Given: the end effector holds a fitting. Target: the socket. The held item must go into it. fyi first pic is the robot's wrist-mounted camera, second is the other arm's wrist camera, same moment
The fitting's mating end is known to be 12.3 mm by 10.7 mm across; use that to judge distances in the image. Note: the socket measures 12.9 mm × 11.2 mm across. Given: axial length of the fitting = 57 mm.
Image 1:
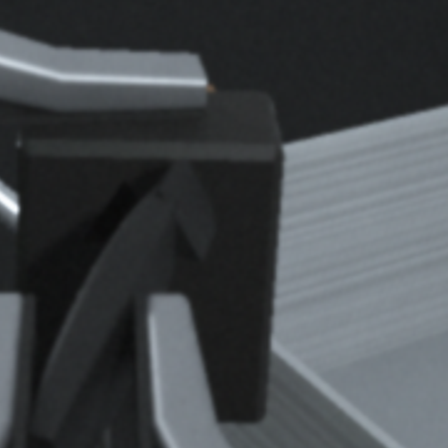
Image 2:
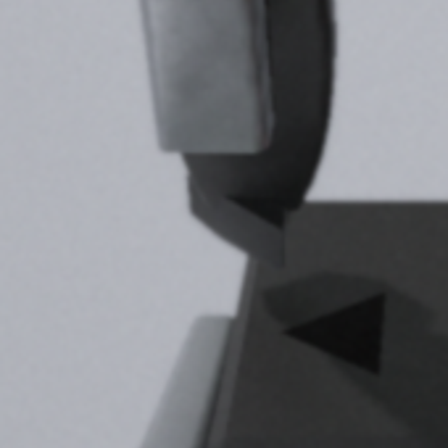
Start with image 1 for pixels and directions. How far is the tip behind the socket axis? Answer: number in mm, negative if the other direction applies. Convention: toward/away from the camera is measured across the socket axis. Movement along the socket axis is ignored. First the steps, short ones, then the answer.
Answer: Image 1: tip at [185, 180], socket at [123, 222]
Image 2: tip at [256, 240], socket at [348, 332]
Let g be the gap along the axis, d the offset away from image 1's camera, and s the offset to the right in image 1
s ≈ 9.6 mm
In image 1 it looks -5.7 mm out along the axis: 0.55 g + 0.84 d - 0.03 s = -5.7
In image 2 it looks 10.5 mm out along the axis: 0.73 g - 0.01 d + 0.68 s = 10.5
Solving: g = 5.3 mm, d = -9.9 mm
Answer: -9.9

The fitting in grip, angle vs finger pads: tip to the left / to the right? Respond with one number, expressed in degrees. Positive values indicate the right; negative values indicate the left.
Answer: 20

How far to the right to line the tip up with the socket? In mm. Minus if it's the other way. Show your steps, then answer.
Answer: Tip at [185, 180], socket at [123, 222]
Gap along the axis ≈ 5.2 mm
Pushed straight in, it lands at [183, 161]
Its miss has a component of 64.2 px to the right
Scale that way ≈ 6.66 px/mm
Offset = 64.2 / 6.66 = 9.6 mm
Answer: -9.6

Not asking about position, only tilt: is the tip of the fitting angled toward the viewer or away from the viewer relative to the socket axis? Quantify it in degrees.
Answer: 3° toward
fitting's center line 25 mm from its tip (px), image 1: [130, 288]
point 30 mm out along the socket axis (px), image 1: [127, 349]
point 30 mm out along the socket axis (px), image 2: [337, 100]
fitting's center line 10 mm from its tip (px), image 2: [254, 191]
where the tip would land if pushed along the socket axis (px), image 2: [259, 277]
